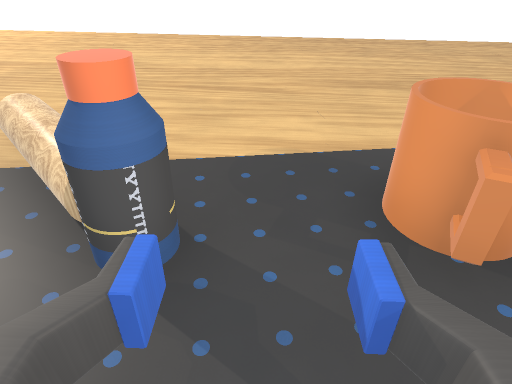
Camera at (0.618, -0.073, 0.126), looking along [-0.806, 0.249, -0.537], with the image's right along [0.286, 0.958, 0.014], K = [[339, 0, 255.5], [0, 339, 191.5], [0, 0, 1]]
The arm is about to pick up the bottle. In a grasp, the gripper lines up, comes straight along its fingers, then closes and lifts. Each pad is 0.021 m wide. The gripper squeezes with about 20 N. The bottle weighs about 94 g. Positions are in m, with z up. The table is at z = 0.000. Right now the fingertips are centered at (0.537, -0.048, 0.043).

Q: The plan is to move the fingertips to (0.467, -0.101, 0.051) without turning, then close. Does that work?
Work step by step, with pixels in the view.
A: Open fingertips: (31, 166) and (173, 169)
Their height above the table: 0.051 m
Way in: clear.
The fingers overlap it by 0.017 m from their tips.
Width at the pads: 0.043 m
Once gripped, the pads press on it about 20° from head-on.
Weight: about 94 g
Center of mass: (122, 177)
The pads can hold that.
Answer: Yes

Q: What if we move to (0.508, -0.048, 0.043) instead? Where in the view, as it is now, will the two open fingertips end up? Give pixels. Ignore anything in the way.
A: (157, 213) and (315, 217)

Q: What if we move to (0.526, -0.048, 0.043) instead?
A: (160, 241) and (337, 245)

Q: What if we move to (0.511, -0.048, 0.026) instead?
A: (163, 249) and (314, 253)
